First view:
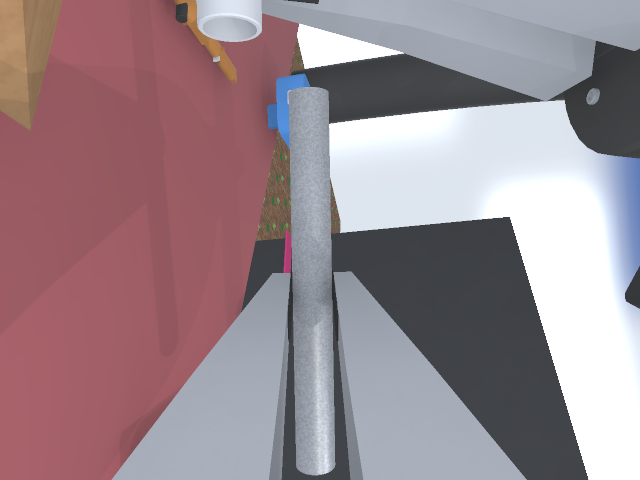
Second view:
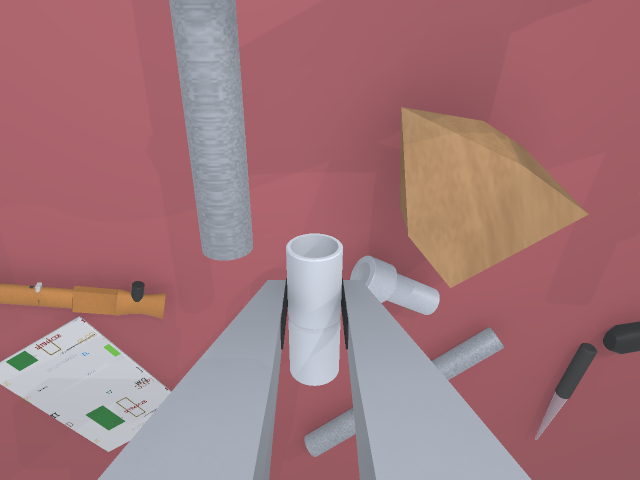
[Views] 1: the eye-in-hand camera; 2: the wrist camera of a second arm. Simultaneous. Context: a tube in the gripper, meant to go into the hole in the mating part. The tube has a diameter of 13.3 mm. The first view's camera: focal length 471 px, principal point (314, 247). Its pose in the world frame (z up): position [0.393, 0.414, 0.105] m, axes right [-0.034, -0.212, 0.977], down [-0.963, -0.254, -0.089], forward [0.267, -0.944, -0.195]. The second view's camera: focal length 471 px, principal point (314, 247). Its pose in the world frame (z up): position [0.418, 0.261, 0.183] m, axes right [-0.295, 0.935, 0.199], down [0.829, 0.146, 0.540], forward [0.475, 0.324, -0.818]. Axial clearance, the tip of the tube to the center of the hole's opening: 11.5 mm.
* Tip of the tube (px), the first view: (308, 93)
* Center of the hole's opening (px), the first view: (230, 29)
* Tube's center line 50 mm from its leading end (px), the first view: (311, 243)
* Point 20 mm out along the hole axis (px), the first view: (231, 100)
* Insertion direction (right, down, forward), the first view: [-0.02, -1.00, -0.03]
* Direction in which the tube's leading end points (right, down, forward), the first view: [-0.02, -1.00, -0.03]
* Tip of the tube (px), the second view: (227, 247)
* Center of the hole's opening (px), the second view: (314, 245)
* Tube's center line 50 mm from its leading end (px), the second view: (206, 42)
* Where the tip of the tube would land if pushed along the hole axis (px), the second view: (231, 284)
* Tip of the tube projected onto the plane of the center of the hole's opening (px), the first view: (307, 58)
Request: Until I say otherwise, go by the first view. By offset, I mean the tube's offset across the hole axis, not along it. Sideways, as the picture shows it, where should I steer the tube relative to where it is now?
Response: Further left
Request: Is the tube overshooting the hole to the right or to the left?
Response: right
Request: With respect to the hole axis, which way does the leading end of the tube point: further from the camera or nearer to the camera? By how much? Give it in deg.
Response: 0.0°
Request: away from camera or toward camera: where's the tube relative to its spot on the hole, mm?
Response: away from camera, 21.2 mm
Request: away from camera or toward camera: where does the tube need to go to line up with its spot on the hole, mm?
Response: toward camera, 21.2 mm
